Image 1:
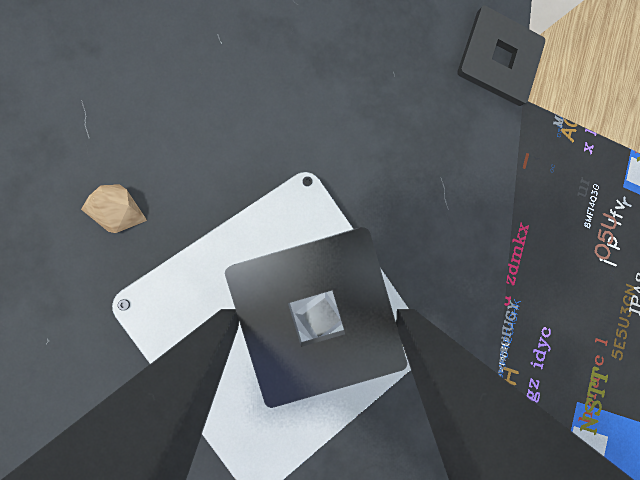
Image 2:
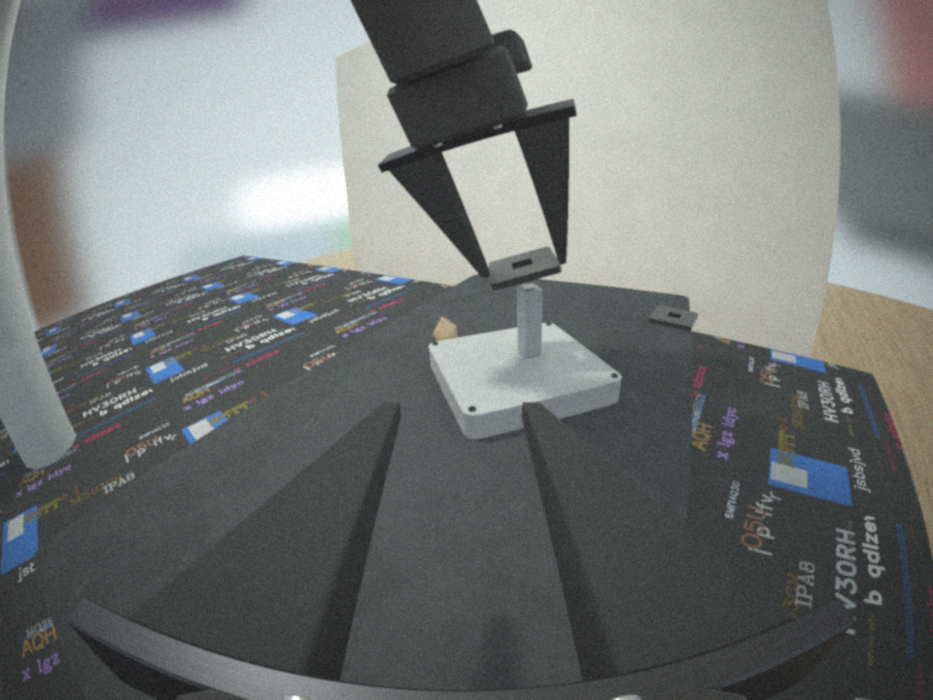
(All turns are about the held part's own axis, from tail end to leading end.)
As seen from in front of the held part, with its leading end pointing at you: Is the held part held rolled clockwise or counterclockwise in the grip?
clockwise
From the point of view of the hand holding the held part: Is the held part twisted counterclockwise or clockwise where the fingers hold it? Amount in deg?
16 deg counterclockwise
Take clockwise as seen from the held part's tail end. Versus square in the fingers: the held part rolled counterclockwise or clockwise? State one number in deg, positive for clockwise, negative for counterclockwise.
-16
